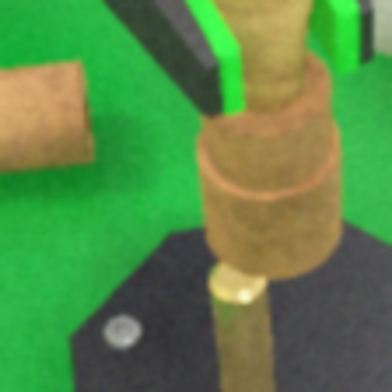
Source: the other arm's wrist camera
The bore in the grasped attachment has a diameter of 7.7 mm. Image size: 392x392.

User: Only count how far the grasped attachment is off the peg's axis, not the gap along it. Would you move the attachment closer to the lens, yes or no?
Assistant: No
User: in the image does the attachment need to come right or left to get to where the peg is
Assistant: left
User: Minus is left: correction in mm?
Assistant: -5.1 mm
